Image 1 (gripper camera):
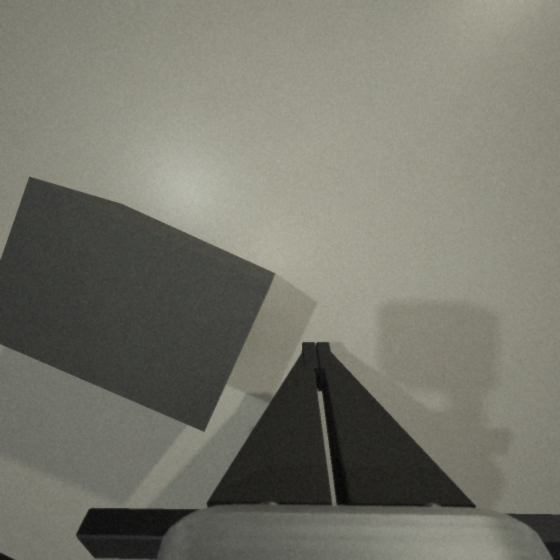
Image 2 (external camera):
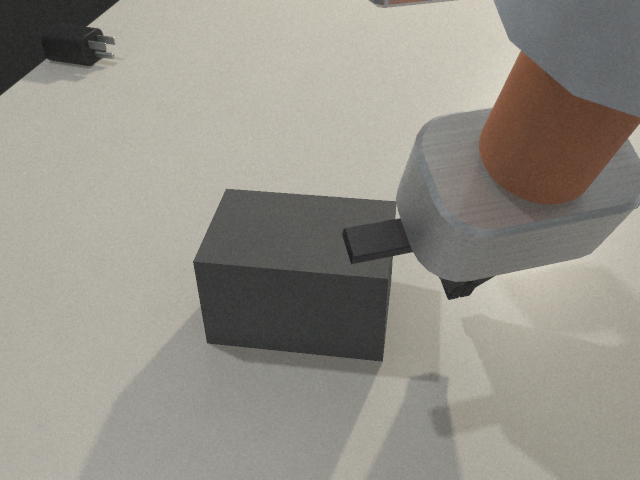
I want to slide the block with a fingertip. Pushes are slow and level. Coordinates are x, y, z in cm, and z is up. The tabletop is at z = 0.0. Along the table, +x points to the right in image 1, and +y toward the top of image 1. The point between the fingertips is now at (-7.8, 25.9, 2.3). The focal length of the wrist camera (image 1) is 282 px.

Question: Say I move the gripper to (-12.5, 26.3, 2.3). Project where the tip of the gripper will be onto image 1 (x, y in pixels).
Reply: (209, 345)

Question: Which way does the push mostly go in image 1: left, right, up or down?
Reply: left

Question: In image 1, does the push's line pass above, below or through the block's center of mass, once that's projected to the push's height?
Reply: Below it

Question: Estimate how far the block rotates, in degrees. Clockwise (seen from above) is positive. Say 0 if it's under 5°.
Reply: 22

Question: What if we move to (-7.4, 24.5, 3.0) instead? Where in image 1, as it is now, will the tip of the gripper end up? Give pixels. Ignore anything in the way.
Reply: (325, 391)

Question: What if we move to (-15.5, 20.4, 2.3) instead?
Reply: (151, 467)

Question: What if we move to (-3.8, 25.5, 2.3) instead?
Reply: (404, 364)
